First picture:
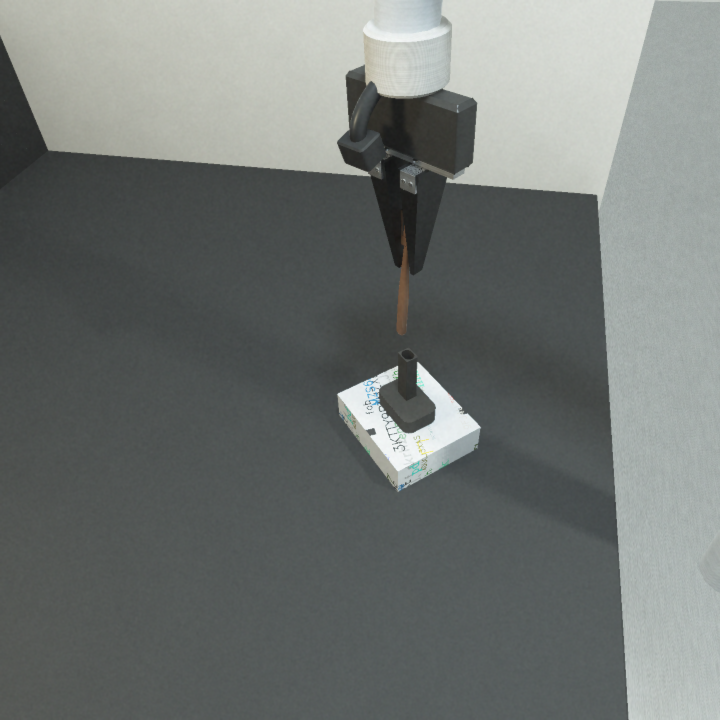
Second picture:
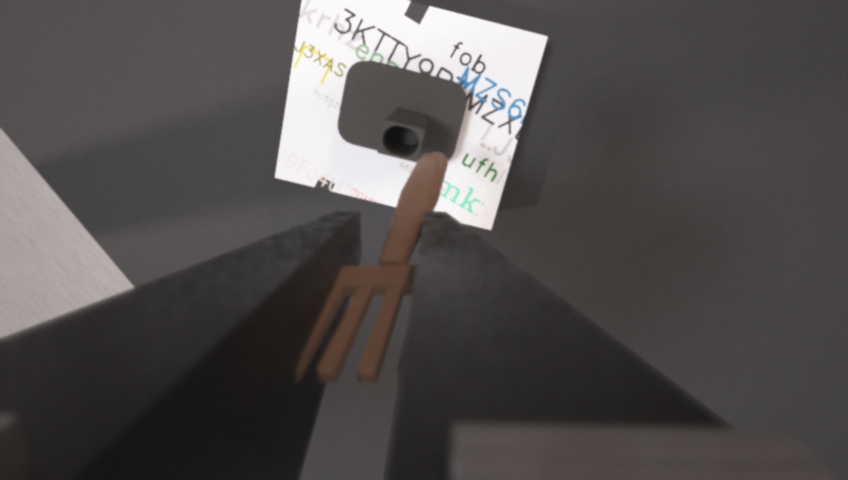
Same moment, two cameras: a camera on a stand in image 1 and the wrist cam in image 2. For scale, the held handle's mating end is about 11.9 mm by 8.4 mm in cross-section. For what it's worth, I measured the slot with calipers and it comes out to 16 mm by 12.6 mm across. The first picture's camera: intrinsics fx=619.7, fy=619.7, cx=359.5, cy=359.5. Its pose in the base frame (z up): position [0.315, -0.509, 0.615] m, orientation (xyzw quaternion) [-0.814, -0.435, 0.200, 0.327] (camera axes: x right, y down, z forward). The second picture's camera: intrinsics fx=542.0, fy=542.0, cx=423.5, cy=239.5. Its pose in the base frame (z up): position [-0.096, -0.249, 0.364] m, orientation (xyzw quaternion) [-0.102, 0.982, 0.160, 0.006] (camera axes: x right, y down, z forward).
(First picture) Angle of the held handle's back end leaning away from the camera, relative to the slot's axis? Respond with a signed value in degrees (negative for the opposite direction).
-1.5
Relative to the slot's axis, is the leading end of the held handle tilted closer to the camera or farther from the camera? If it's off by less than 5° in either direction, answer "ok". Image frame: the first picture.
ok
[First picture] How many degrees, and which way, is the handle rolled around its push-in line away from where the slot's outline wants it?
16.3° counterclockwise.
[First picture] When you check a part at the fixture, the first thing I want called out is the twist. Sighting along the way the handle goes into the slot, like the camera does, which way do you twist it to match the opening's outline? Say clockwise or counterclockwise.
clockwise
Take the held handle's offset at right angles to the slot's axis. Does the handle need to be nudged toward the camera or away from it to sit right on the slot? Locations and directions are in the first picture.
Toward it
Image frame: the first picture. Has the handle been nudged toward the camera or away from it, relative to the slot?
Away from it
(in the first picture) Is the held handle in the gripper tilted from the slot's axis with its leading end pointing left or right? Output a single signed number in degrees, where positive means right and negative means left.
-2.3
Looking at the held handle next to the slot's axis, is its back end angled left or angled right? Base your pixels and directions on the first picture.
right
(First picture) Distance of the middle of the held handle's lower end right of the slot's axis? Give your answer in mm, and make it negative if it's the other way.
-8
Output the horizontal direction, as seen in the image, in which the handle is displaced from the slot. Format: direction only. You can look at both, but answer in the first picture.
left
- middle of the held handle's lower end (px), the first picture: (401,333)
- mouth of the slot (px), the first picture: (407,354)
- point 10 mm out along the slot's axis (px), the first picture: (407,348)
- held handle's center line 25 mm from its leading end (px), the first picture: (402,316)
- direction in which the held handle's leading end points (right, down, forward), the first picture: [0.00, 0.69, 0.73]
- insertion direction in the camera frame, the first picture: [0.04, 0.71, 0.71]
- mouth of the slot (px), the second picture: (400,141)
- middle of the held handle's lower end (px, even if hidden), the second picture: (433,161)
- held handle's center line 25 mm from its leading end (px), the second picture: (428,173)
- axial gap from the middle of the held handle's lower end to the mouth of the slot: 20 mm
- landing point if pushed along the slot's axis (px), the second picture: (435,153)
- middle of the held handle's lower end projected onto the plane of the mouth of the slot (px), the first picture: (401,346)
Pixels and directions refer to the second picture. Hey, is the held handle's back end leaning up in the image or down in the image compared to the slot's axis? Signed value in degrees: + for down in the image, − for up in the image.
0.4
